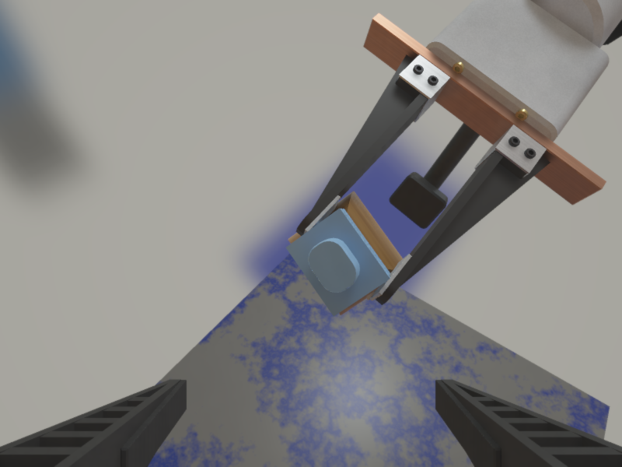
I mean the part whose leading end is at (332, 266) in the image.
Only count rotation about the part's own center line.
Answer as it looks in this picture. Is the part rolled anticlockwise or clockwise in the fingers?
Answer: clockwise
